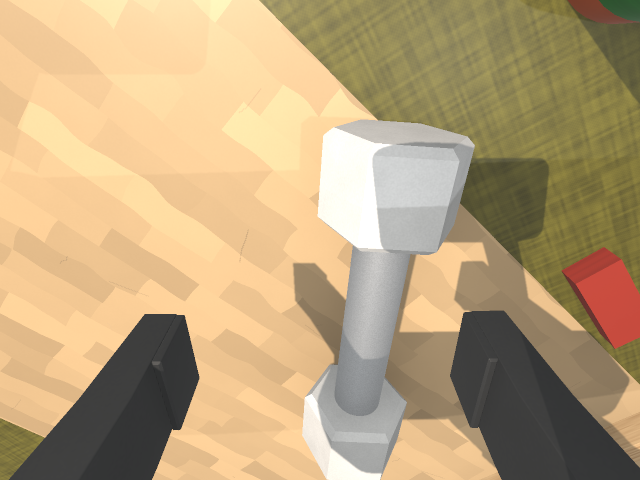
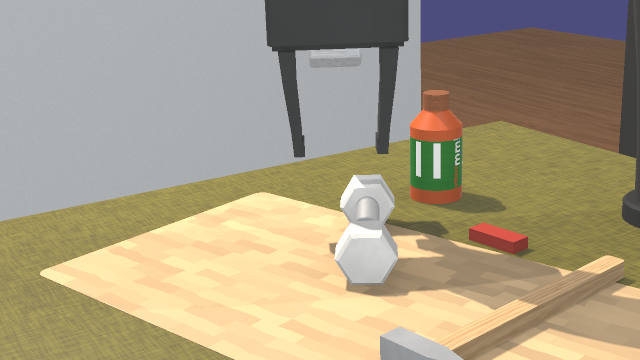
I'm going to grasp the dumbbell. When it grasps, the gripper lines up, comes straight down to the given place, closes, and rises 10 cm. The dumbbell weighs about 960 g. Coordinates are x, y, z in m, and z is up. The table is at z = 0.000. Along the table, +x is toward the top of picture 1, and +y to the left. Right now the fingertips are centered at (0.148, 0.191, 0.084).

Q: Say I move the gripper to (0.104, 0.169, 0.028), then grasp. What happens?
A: It slips out of the fingers as they lift.

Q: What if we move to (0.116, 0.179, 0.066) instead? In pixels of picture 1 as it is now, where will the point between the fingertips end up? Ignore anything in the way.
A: (357, 374)

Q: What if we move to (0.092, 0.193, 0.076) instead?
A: (318, 445)
